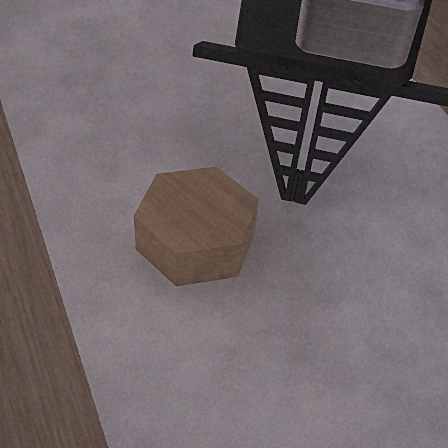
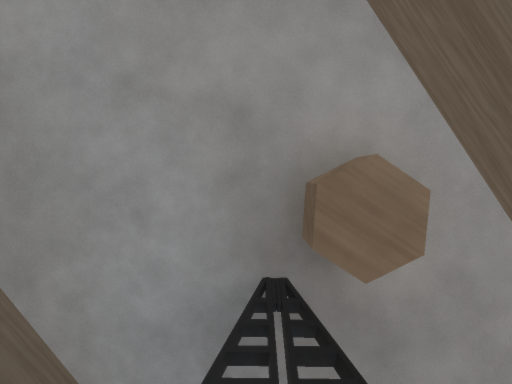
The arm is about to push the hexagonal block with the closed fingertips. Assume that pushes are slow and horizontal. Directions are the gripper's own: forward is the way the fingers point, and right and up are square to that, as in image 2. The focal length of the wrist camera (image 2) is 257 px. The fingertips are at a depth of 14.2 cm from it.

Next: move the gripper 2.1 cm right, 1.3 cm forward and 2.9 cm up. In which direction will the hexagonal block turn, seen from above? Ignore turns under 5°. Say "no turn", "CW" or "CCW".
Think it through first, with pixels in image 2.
The push goes from (274, 282) to (314, 226).
In image 2, it goes mostly up.
The center of mass is at (360, 215). Projected to the push's height, it's at (354, 213).
The push's line passes left of the center of mass.
Pushing up, left of the center of mass, turns it clockwise.
Answer: CW

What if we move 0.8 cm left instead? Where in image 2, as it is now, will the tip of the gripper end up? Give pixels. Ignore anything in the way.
(259, 281)

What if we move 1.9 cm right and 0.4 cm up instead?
(310, 277)

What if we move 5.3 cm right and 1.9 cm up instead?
(377, 257)

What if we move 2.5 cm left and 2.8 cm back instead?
(223, 329)
